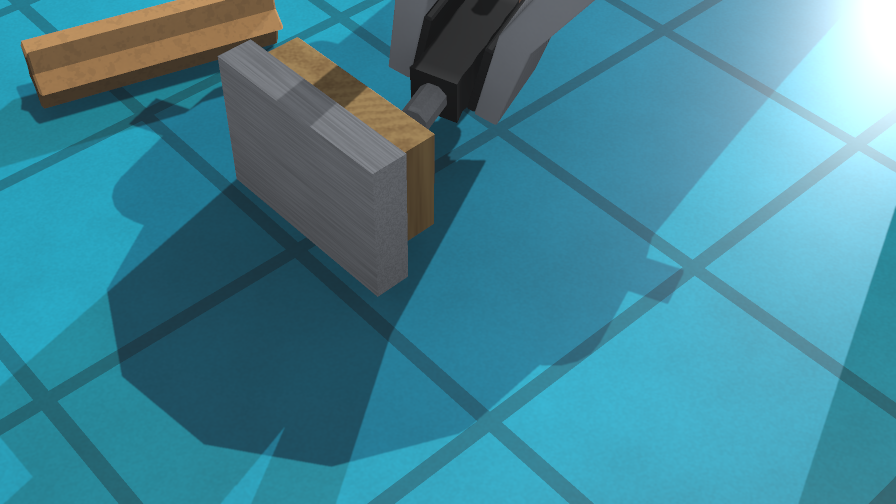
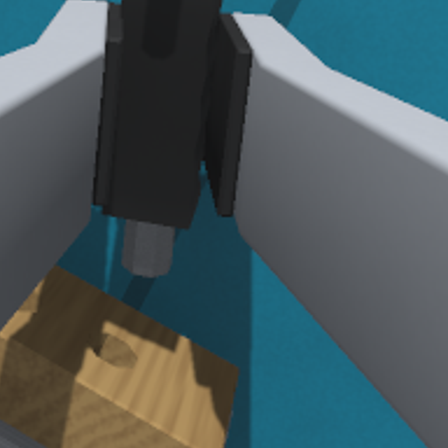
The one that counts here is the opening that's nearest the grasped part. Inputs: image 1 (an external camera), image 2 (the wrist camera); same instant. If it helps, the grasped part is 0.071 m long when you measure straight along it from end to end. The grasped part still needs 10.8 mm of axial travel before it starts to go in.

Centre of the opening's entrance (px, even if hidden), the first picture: x=377, y=131
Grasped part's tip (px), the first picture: x=413, y=121
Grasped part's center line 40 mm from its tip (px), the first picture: x=497, y=10
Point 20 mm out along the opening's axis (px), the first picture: x=448, y=89
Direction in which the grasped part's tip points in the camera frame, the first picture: [-0.47, 0.70, -0.53]
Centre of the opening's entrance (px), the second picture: x=112, y=349
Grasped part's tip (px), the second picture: x=146, y=265
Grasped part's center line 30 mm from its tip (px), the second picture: x=168, y=53
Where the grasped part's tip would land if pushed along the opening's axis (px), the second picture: x=113, y=332
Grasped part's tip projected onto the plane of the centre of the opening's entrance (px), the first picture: x=375, y=144
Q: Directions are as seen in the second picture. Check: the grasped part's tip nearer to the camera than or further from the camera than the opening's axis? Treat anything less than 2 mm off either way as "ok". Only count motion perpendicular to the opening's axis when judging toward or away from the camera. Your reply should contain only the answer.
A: Further
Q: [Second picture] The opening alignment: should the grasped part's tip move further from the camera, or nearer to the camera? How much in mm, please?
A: Nearer, 4 mm
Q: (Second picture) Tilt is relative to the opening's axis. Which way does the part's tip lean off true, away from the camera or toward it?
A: Away
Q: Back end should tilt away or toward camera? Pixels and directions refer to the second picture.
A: away
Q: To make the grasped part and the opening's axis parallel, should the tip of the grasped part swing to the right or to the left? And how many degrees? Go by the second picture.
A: Left, 18 deg
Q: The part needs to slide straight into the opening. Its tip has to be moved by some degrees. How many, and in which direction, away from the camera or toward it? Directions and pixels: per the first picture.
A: 8 degrees, away from the camera.
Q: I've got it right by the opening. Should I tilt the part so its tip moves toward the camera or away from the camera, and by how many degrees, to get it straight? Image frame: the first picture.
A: Tip away from the camera, 8°
